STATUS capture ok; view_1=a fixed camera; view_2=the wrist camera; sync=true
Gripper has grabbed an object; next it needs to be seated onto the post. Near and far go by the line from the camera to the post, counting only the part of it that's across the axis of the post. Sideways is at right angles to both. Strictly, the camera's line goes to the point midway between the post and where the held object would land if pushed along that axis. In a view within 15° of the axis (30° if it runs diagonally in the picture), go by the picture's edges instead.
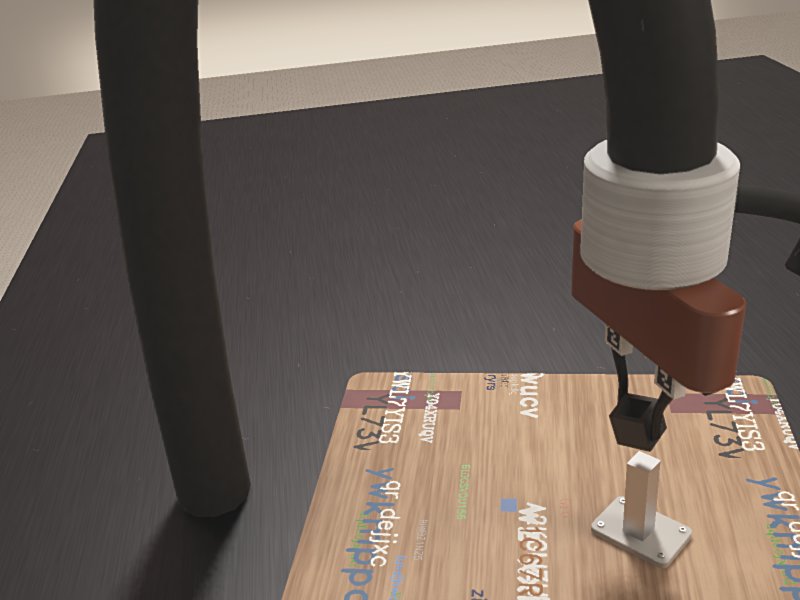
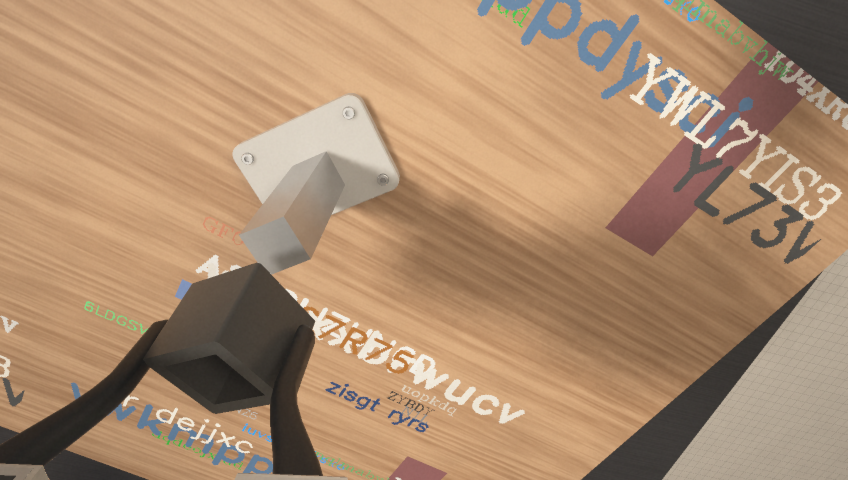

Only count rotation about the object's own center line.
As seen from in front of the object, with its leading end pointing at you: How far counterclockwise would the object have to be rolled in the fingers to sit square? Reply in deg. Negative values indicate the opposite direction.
+28
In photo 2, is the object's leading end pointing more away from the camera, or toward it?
Away
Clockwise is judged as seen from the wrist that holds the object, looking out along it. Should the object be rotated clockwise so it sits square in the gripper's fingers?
Yes
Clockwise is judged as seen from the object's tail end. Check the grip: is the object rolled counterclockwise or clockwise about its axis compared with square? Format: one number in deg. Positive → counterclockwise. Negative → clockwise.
+28
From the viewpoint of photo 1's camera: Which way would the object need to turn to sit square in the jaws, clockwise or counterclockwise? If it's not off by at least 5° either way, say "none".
Clockwise
